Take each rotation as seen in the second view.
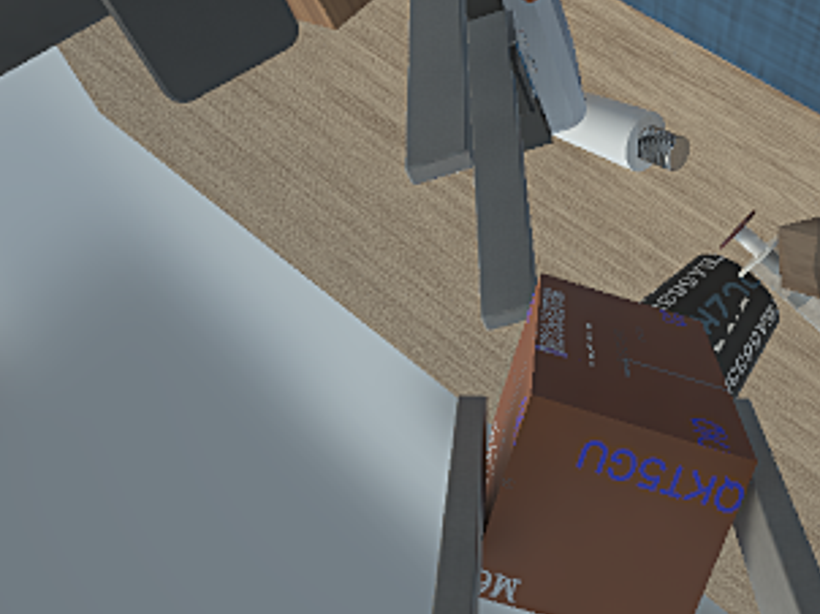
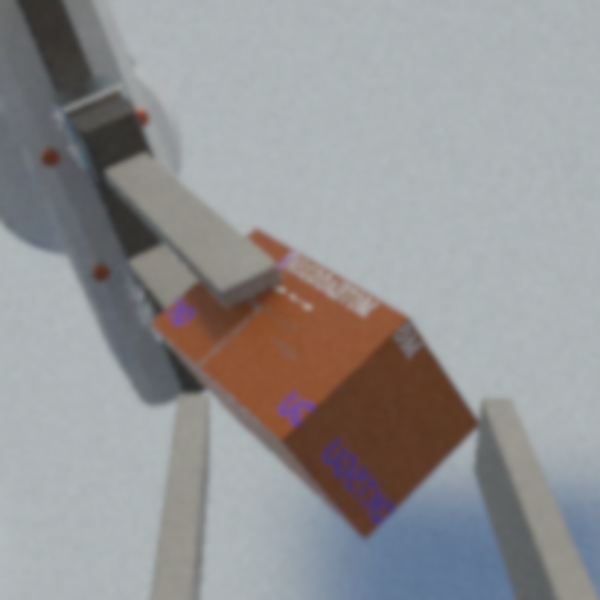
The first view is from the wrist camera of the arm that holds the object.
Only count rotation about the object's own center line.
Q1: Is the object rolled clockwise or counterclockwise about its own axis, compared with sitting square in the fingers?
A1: Counterclockwise

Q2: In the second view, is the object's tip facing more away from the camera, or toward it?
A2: Toward
